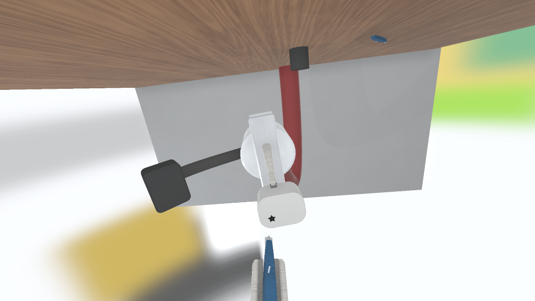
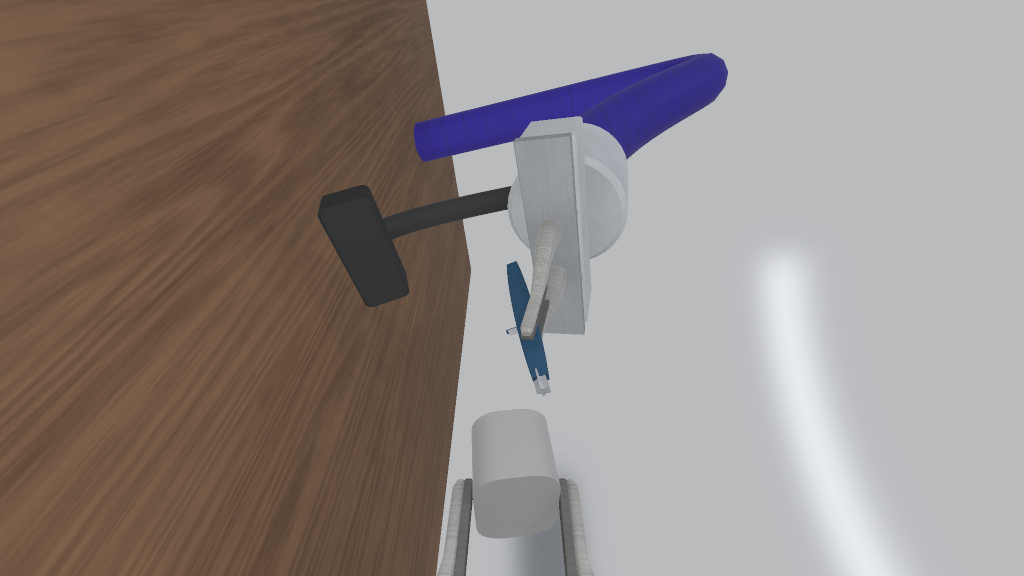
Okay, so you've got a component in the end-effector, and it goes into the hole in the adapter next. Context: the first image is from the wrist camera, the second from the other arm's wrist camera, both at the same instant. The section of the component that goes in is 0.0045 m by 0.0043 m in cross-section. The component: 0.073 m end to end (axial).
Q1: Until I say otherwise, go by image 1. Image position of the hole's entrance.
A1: (271, 218)

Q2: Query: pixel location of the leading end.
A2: (268, 238)

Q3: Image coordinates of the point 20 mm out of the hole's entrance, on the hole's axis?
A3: (274, 238)

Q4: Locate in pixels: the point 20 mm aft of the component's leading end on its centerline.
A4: (268, 263)

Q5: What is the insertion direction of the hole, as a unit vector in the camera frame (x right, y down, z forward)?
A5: [-0.04, -0.21, 0.98]

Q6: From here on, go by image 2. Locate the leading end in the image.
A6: (544, 391)

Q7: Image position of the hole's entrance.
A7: (523, 425)

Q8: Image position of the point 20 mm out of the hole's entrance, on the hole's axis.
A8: (515, 374)

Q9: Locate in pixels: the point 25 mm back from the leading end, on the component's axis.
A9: (530, 336)

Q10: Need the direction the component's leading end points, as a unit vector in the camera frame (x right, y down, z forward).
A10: [0.14, 0.58, -0.81]

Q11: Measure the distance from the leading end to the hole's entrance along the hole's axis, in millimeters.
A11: 8.4

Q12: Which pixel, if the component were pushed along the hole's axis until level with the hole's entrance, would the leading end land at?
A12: (549, 414)

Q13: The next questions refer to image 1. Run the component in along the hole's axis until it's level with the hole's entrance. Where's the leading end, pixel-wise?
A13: (267, 230)

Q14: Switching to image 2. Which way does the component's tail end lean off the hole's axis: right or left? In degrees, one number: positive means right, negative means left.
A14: -1

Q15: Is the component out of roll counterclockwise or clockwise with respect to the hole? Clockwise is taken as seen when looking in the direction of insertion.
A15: clockwise

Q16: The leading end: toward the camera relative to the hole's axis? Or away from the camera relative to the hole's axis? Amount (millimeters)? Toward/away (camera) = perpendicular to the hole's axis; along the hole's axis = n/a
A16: 2.8 mm toward

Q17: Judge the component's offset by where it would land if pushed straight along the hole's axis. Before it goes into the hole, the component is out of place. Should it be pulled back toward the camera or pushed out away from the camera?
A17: Pushed out

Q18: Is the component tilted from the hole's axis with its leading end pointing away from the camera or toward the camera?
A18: away

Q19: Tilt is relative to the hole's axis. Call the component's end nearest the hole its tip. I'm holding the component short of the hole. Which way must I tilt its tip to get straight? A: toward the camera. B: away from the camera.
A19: A
